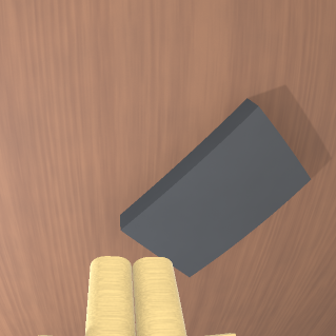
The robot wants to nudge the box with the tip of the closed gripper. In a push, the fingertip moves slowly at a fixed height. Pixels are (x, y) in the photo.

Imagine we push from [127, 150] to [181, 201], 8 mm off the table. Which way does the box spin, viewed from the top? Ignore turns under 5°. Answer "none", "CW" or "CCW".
CCW
